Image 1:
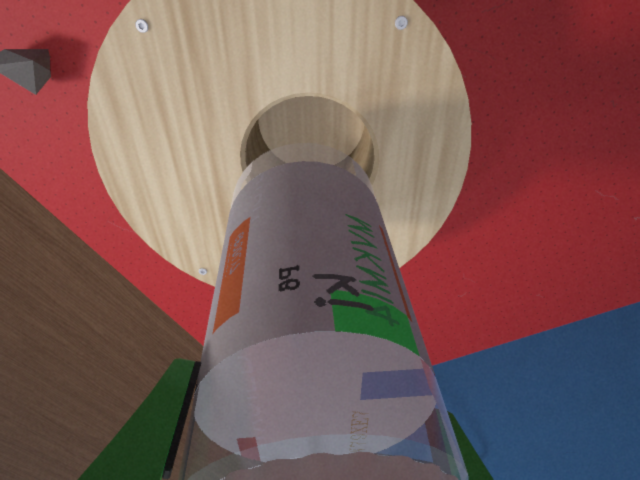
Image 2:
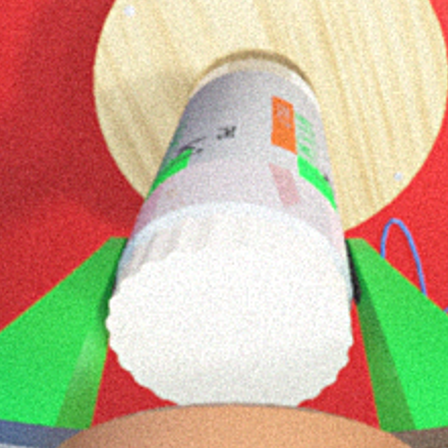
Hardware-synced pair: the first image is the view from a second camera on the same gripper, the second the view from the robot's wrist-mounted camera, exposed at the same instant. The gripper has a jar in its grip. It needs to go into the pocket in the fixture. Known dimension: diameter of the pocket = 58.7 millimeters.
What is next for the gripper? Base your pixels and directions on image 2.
Tilt the jar's tail end 4° to the right, pivoting on its leading end. Shift the jar 5.8 mm further from the camera. Then slide it straight in.
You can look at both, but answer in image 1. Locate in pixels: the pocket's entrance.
(309, 162)
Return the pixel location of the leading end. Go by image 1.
(304, 206)
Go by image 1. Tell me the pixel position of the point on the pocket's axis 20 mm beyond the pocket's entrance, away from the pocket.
(308, 184)
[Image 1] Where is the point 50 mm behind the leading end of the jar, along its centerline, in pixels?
(309, 294)
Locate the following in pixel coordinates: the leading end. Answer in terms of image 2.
(252, 123)
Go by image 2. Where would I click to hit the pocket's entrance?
(251, 112)
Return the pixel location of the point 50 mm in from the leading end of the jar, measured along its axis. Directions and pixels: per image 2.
(246, 183)
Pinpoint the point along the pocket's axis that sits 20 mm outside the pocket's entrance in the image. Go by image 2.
(252, 129)
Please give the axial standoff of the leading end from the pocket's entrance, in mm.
27.6 mm
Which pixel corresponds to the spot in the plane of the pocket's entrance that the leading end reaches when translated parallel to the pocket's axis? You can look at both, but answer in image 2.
(251, 101)
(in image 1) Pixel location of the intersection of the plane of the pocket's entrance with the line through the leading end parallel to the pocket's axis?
(305, 173)
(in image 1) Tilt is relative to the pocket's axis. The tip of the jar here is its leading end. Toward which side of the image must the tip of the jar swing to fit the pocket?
Right
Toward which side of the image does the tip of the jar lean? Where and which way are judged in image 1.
Left
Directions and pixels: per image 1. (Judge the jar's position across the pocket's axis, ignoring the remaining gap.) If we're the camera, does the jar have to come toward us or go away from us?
toward us
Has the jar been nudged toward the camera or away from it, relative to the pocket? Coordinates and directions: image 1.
Away from it
